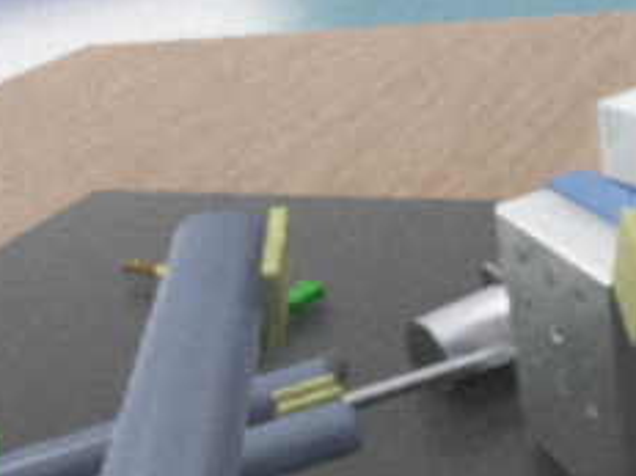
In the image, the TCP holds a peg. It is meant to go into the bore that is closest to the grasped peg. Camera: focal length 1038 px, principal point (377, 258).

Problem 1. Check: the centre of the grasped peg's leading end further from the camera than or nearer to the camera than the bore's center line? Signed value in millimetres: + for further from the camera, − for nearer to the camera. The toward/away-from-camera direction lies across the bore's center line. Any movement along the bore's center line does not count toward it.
+0.7
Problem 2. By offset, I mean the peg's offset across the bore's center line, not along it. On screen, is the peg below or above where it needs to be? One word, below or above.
below
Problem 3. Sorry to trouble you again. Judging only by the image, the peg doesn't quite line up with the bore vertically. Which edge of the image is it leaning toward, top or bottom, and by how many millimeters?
Bottom, 1.3 mm
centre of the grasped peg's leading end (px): (516, 349)
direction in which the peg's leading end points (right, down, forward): [0.94, -0.27, 0.23]
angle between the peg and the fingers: 0 degrees
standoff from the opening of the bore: 11.7 mm
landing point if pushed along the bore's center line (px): (556, 335)
